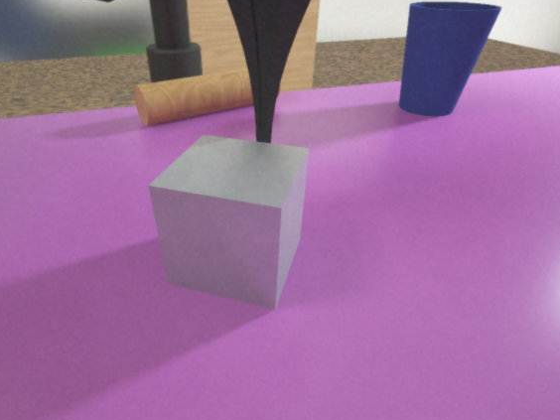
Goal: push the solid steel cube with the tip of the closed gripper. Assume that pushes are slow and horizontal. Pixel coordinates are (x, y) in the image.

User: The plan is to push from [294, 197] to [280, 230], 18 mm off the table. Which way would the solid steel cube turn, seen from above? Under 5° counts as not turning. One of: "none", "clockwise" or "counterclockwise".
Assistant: clockwise
